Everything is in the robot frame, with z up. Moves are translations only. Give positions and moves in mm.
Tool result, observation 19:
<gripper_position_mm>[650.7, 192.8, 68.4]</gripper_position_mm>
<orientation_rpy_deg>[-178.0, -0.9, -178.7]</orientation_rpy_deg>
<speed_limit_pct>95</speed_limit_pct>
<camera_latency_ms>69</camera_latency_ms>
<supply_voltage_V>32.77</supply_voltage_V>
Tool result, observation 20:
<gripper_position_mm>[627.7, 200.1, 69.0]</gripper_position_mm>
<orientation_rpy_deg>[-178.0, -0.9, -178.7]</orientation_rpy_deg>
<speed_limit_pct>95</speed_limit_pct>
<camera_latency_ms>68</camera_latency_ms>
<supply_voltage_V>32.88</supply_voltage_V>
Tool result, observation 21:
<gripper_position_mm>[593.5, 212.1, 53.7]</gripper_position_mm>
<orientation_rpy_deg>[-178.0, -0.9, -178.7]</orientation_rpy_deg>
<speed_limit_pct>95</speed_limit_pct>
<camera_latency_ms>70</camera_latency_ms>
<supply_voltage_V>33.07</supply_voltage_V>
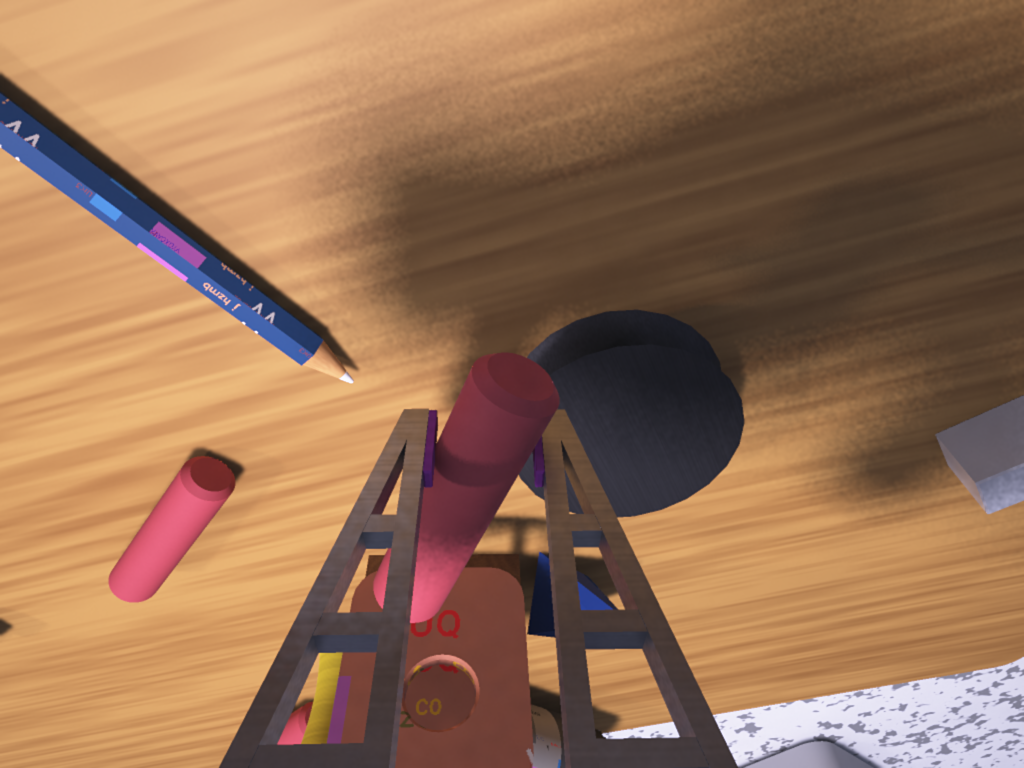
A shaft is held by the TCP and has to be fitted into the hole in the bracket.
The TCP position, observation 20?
[627.7, 200.1, 69.0]
